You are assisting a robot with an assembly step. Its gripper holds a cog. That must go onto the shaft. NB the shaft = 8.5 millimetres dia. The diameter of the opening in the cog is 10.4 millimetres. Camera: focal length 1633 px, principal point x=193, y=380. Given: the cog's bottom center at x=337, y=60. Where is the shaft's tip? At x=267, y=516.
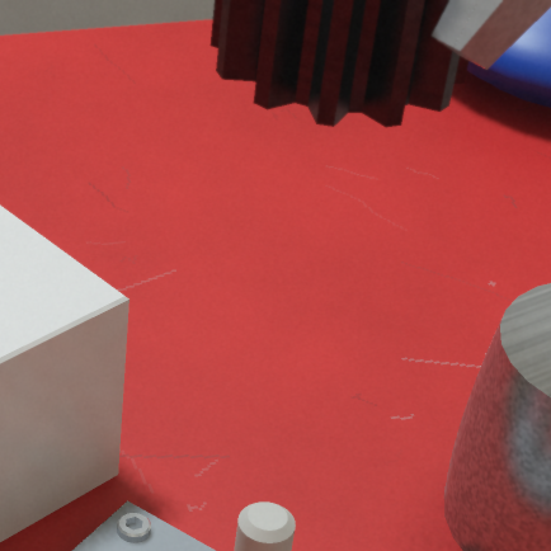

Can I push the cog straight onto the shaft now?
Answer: Yes. It's lined up and straight, so guide it straight on.
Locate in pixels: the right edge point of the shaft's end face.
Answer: x=287, y=519
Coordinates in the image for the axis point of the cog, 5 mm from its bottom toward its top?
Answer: x=343, y=21
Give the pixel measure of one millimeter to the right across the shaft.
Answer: 6.8
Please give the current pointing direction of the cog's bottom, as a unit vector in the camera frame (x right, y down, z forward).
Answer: [-0.08, 0.76, 0.64]
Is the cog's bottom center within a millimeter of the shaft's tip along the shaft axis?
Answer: no
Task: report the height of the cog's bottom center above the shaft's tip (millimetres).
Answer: 75
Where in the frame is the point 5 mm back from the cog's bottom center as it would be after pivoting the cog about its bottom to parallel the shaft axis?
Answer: x=343, y=21
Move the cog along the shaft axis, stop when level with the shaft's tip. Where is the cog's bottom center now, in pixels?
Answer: x=269, y=517
